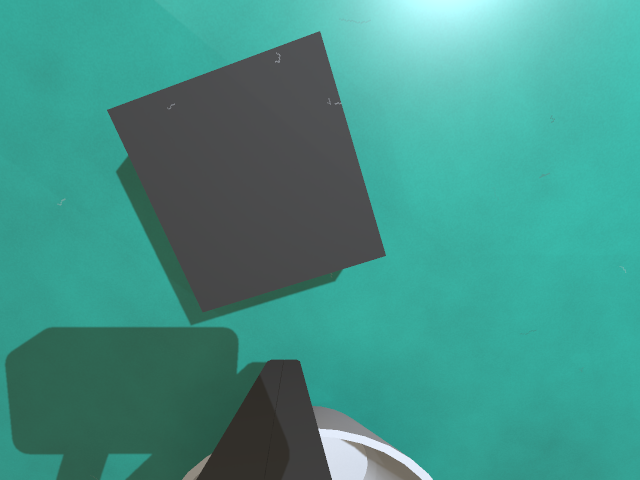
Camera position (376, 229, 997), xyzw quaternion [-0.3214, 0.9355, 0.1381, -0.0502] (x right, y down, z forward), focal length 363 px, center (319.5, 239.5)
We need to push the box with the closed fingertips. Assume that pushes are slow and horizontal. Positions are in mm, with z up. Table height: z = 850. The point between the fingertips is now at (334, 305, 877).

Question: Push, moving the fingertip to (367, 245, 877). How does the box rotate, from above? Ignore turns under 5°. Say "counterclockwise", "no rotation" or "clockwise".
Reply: counterclockwise

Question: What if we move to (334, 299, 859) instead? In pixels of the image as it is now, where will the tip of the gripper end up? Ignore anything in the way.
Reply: (296, 327)

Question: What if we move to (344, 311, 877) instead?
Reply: (252, 360)

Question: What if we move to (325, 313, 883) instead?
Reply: (289, 398)

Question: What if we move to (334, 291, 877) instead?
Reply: (306, 338)

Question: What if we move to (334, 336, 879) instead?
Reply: (238, 419)

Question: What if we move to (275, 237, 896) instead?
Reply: (550, 352)

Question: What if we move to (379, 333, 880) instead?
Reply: (141, 355)
